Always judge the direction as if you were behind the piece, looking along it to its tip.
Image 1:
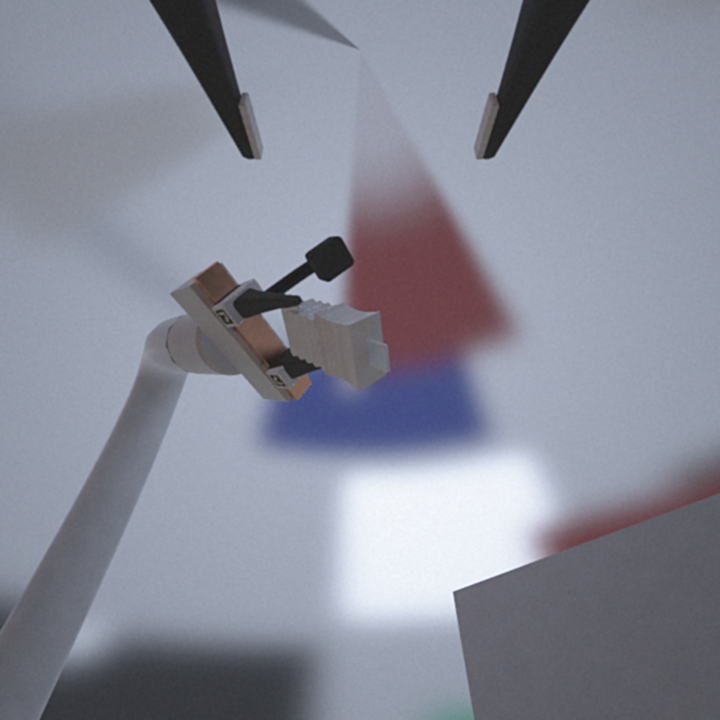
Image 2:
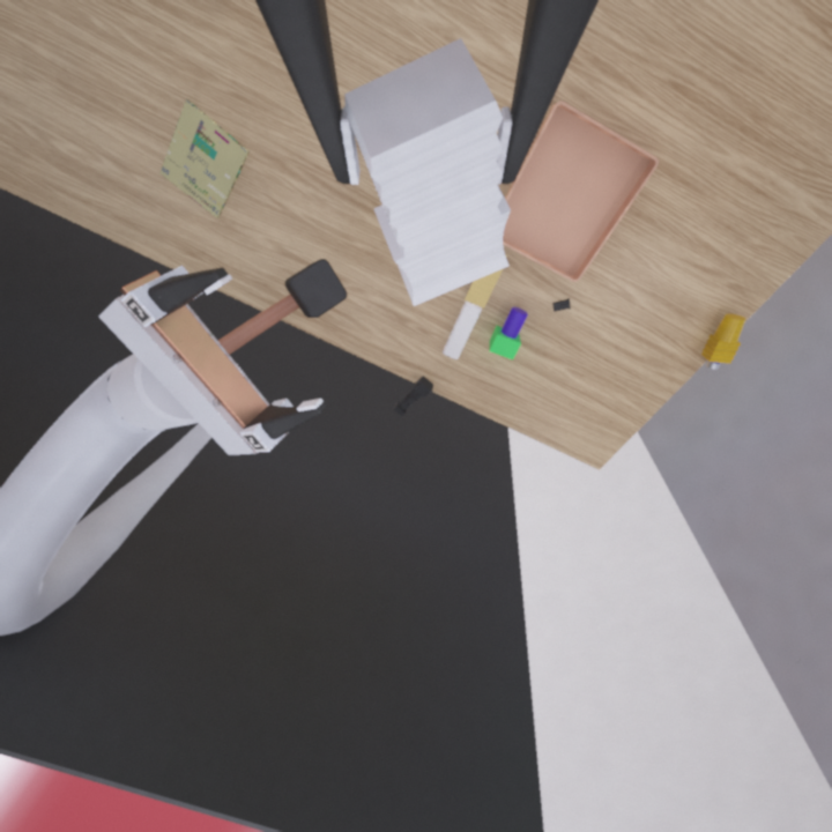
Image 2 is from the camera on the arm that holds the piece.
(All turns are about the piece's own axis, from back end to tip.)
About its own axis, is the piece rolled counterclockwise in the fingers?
yes

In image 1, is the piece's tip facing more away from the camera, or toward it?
toward
